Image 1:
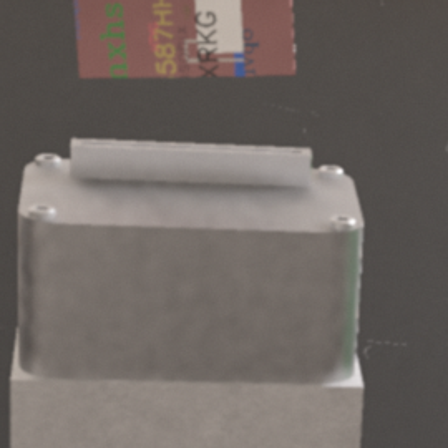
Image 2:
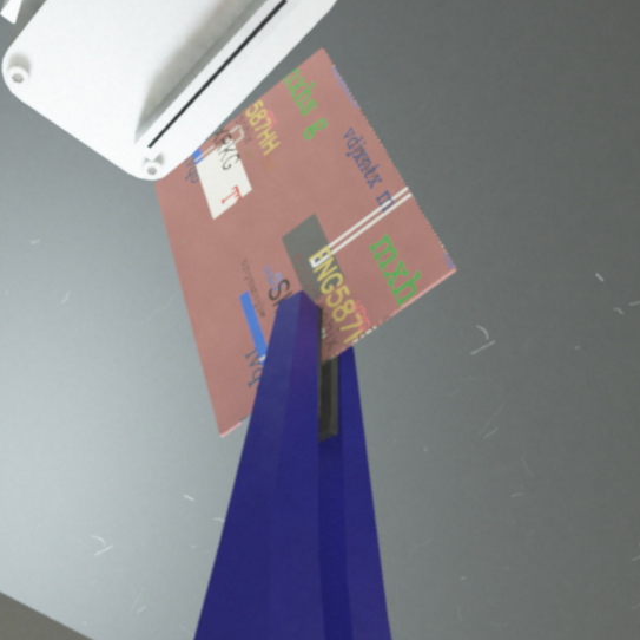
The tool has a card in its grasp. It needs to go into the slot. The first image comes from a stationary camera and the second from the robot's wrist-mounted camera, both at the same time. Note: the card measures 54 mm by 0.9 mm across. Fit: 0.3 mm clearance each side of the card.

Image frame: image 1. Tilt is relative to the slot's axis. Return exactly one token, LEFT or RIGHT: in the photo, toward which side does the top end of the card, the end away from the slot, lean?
LEFT
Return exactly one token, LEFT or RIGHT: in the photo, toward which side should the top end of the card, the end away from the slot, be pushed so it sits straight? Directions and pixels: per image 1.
RIGHT
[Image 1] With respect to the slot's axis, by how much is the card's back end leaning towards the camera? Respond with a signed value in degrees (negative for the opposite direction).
-7.0
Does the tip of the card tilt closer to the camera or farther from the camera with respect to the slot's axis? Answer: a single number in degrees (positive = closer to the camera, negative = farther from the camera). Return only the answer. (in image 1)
+7.0
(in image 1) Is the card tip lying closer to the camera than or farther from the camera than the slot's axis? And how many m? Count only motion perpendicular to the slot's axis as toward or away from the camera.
0.005 m farther
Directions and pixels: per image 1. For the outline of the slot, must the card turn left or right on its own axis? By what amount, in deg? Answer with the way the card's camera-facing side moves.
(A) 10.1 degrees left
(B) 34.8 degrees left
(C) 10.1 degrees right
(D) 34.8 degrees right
C
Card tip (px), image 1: [187, 76]
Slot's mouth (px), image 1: [192, 147]
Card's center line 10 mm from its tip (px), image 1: [185, 36]
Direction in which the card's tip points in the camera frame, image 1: [0.01, 0.96, 0.26]
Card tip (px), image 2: [237, 118]
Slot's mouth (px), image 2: [213, 77]
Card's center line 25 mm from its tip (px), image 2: [259, 173]
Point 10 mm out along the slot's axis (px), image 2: [215, 95]
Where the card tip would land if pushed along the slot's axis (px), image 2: [233, 85]
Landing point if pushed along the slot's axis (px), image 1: [186, 141]
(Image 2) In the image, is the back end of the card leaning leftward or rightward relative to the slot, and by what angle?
Rightward, 8.6°
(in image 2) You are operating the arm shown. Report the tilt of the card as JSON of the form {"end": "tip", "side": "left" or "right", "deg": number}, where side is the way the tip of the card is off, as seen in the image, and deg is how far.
{"end": "tip", "side": "left", "deg": 8.6}
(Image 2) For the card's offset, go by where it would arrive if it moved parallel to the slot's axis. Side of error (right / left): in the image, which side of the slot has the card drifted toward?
Right
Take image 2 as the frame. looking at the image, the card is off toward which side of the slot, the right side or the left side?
the right side
